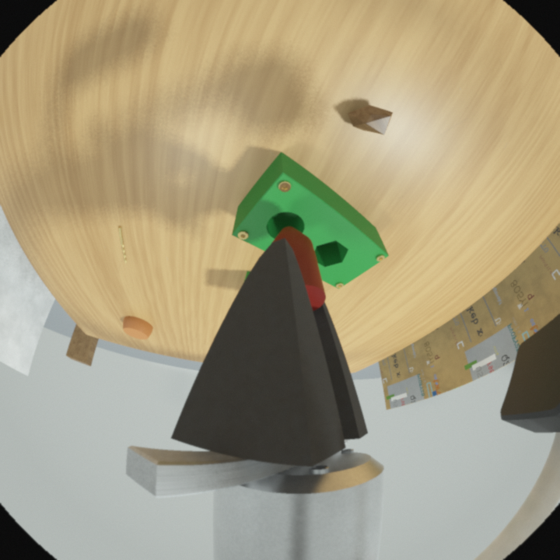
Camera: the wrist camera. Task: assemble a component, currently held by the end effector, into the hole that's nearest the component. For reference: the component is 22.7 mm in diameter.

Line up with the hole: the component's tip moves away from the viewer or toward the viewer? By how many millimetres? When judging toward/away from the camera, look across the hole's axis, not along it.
4.8 mm away
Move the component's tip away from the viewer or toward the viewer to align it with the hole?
Away
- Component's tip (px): [288, 232]
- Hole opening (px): [285, 227]
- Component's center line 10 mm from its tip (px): [290, 244]
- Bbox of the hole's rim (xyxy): [266, 211, 304, 241]
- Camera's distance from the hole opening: 13.7 cm
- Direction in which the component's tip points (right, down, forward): [-0.08, -0.77, 0.63]
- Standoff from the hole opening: 11.0 mm
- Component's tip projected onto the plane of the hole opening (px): [287, 221]
